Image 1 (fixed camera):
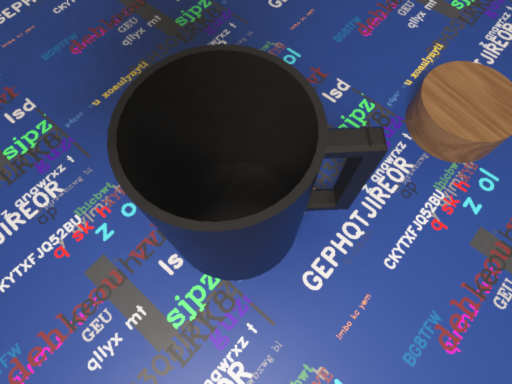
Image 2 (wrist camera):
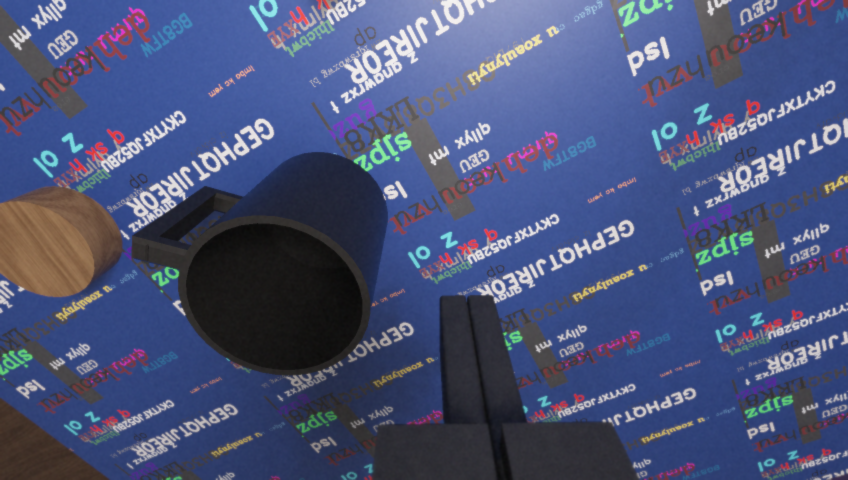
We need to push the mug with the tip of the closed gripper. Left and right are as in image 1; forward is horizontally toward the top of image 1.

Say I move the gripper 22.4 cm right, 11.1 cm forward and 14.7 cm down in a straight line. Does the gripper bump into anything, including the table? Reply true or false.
true
